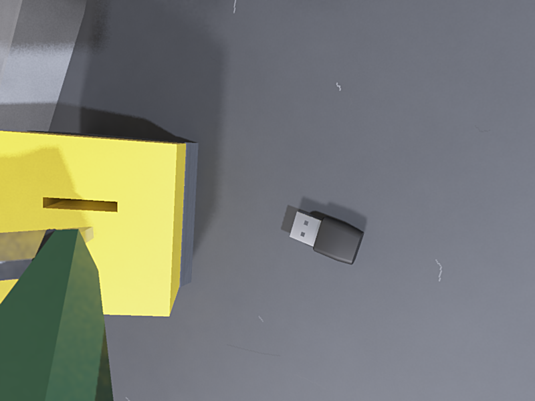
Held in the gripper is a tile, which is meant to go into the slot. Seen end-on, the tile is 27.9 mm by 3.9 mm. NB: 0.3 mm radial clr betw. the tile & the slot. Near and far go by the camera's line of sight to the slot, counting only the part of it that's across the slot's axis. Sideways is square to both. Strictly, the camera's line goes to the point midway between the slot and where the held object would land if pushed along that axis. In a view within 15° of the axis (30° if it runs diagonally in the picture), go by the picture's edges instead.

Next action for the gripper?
Swing the tile's back end 2° toward the bottom of the picture and 9° to the far side, pivoting on its tip. Roll it 6° clockwise, as seen from its back end. Move the tile 4.6 mm toward the top of the picture and 2.6 mm to the near side. Then guide it straight in.
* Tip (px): (47, 235)
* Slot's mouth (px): (80, 204)
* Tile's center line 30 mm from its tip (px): (9, 251)
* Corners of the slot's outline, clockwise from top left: (42, 196), (117, 201), (117, 212), (42, 208)
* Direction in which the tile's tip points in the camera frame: [-0.21, -0.05, 0.98]
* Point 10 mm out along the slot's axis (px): (70, 209)
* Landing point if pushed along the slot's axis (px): (80, 217)
